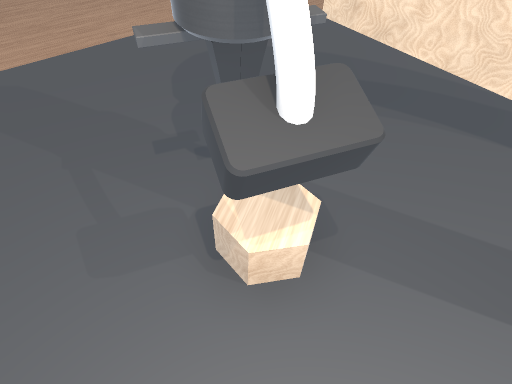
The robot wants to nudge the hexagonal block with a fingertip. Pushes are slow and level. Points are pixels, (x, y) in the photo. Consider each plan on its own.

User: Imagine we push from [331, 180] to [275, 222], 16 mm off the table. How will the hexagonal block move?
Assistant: It slides along with almost no turn.

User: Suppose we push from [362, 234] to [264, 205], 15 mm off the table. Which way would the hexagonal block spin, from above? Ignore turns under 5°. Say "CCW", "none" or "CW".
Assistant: CCW

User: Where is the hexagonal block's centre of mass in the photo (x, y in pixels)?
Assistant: [266, 226]

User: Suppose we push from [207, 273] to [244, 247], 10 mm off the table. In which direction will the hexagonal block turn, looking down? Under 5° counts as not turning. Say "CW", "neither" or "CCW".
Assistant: neither

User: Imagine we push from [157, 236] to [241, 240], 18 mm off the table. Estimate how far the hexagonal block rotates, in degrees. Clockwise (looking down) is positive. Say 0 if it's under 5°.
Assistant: -9

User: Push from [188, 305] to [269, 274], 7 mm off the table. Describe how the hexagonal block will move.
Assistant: It slides, and turns counterclockwise by about 20° (seen from above).
